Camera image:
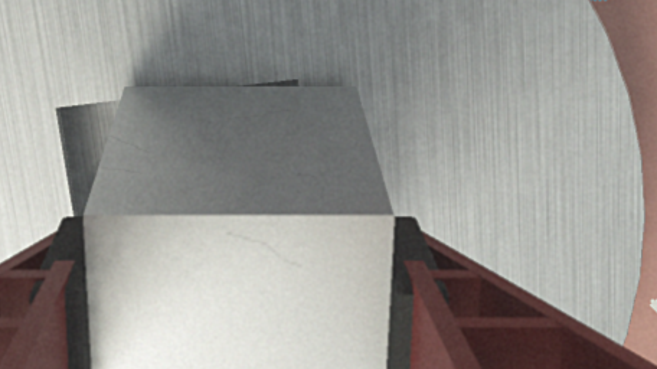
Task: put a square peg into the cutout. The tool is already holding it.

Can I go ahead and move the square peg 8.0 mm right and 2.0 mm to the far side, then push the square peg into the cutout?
Not yet. That move goes the wrong way. Swing the square peg's back end 3° right and 2° to the near side, pivoting on its leading end. Twist it 6° counterclockwise, as seen from its back end. Move the square peg 8.0 mm left and 2.0 mm to the far side. Then guide it straight in.
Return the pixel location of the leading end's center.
[240, 194]
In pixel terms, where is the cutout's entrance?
[191, 207]
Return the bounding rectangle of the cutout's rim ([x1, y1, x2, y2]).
[55, 78, 318, 326]
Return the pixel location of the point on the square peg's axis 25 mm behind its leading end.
[239, 261]
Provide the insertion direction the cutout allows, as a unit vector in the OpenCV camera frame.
[-0.05, -0.35, 0.94]
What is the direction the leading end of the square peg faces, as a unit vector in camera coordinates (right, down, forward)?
[0.01, -0.39, 0.92]
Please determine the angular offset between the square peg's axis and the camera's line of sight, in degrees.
22°
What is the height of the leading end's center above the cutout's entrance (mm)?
1.9 mm
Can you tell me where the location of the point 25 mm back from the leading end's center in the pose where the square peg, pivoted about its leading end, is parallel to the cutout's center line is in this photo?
[249, 254]
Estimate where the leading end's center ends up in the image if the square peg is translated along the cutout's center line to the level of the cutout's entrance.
[239, 190]
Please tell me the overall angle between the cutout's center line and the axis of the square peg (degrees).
4°
